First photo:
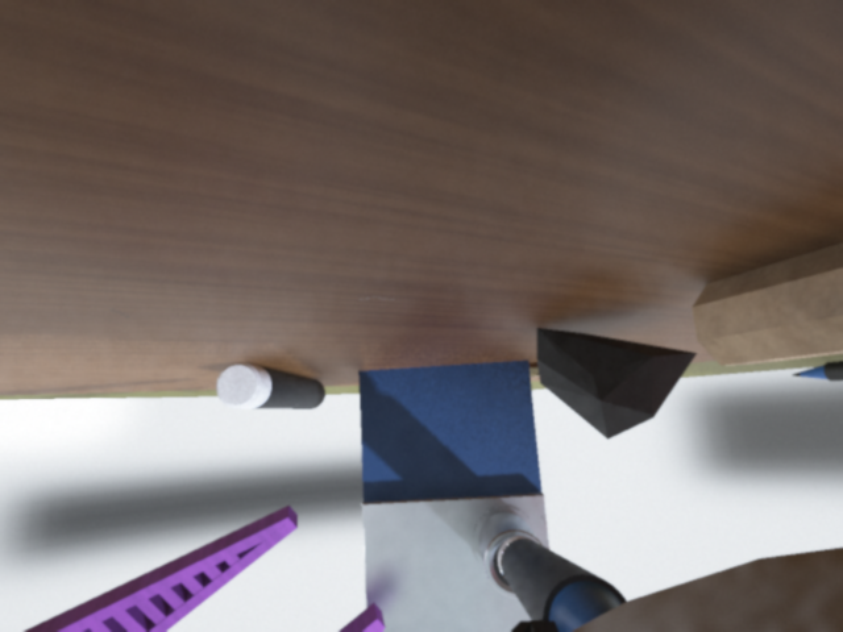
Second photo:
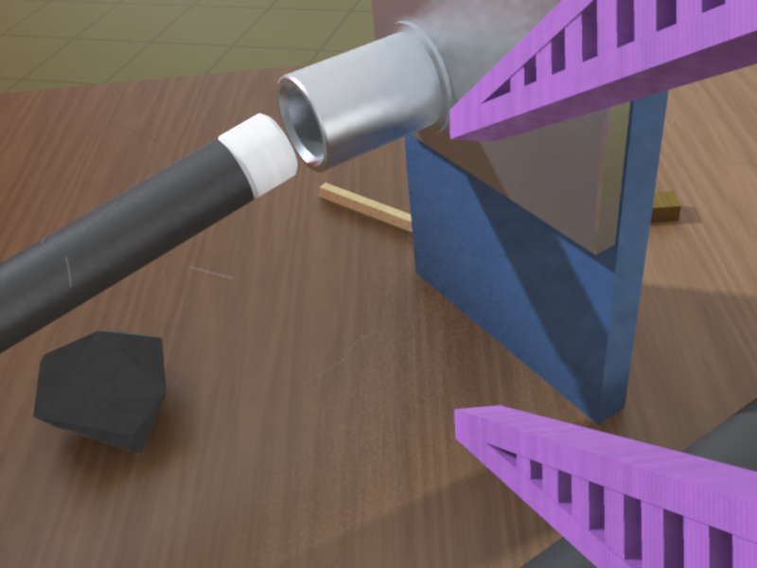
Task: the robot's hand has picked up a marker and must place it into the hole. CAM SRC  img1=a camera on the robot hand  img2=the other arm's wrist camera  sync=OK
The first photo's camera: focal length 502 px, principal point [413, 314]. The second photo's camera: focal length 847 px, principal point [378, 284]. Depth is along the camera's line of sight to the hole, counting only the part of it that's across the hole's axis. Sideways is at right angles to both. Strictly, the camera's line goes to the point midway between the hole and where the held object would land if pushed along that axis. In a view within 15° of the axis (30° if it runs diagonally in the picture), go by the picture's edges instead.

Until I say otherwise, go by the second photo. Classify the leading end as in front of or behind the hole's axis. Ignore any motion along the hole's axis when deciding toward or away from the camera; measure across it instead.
Behind

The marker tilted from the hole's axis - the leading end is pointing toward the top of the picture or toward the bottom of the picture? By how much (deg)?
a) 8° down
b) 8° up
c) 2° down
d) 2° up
b

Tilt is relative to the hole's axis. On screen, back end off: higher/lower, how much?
Lower, 8°

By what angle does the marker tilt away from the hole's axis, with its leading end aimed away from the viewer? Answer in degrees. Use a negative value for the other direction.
-5

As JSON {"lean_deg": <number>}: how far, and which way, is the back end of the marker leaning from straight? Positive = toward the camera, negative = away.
{"lean_deg": -5}
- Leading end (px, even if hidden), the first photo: [520, 560]
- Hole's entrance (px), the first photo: [516, 564]
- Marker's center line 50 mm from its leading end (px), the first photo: [550, 588]
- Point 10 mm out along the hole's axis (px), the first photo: [521, 574]
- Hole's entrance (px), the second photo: [300, 125]
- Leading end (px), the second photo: [280, 142]
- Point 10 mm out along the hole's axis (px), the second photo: [256, 143]
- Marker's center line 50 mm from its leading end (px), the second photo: [55, 275]
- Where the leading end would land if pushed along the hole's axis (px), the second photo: [300, 134]
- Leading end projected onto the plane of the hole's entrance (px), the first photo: [518, 556]
